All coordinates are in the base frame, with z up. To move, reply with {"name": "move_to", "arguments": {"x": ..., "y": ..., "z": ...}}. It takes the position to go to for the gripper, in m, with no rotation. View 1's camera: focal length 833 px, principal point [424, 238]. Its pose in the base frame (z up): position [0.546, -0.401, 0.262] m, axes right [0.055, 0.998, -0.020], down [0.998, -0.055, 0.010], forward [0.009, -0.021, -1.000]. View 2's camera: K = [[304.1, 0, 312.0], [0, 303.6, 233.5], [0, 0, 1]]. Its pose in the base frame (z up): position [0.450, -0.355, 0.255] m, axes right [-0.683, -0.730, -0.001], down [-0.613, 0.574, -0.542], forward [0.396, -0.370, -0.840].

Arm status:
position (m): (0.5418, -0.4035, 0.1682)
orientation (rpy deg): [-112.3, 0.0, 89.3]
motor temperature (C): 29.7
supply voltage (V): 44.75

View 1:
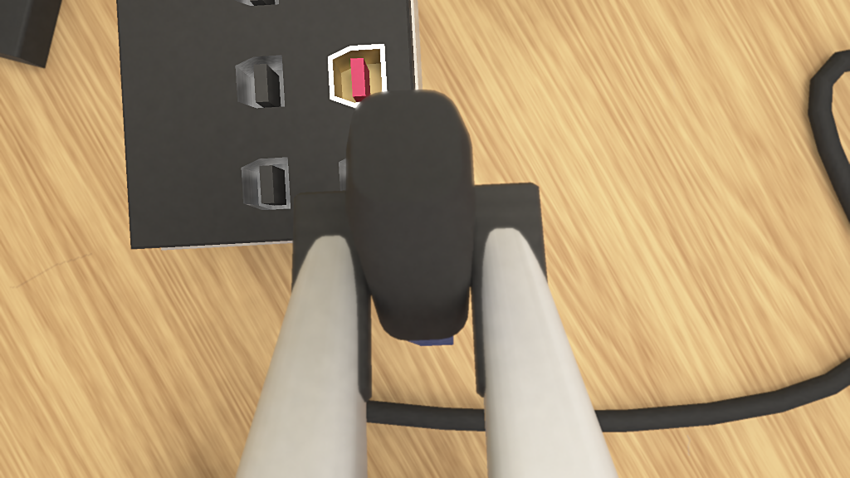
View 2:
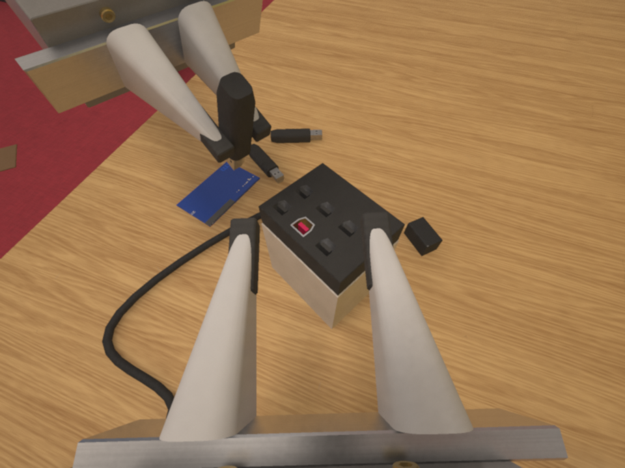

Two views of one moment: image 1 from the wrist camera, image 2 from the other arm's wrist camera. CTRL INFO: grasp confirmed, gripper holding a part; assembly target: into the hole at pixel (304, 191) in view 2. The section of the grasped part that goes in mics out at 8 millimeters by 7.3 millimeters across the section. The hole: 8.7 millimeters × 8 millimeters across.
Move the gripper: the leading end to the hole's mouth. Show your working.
Now at (0.5418, -0.4035, 0.1682)
Move by (-0.0213, -0.0263, -0.0256)
x: 0.5418 - 0.0213 = 0.5205
y: -0.4035 - 0.0263 = -0.4298
z: 0.1682 - 0.0256 = 0.1426
Answer: {"name": "move_to", "arguments": {"x": 0.5205, "y": -0.4298, "z": 0.1426}}
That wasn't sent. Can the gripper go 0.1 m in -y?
{"name": "move_to", "arguments": {"x": 0.5418, "y": -0.5035, "z": 0.1682}}
